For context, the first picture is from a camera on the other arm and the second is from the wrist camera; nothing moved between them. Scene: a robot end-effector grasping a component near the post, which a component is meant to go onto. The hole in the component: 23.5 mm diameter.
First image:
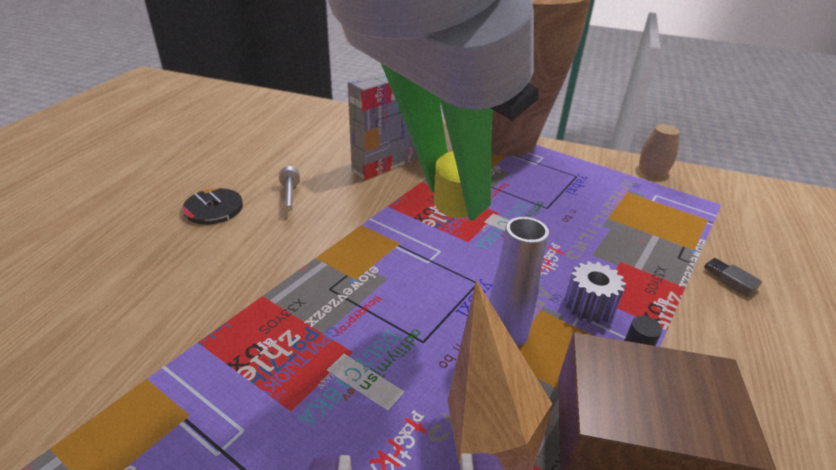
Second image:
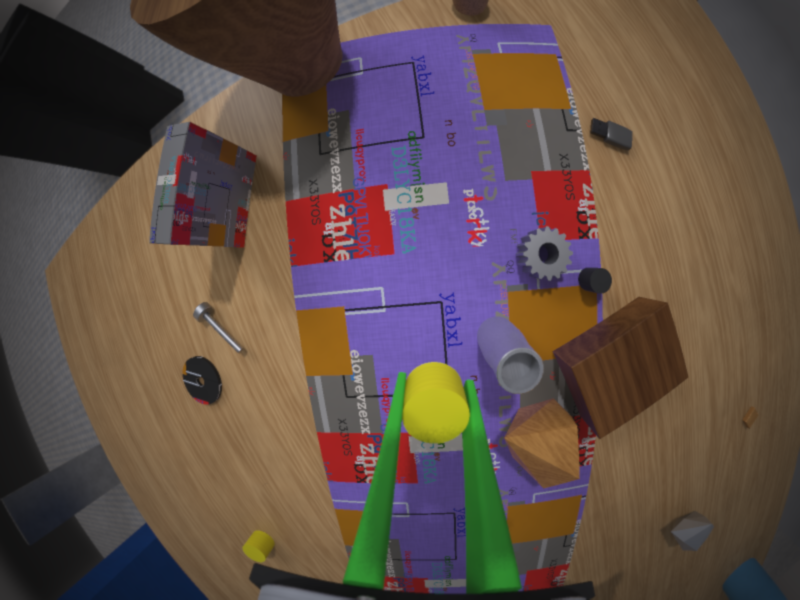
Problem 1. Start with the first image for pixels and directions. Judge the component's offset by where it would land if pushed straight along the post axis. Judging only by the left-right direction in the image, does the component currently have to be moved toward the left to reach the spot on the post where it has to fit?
No
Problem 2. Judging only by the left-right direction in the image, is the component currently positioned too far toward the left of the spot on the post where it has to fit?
Yes
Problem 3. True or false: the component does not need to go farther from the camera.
True
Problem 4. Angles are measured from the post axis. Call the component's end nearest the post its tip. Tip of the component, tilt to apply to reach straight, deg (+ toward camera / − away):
8°
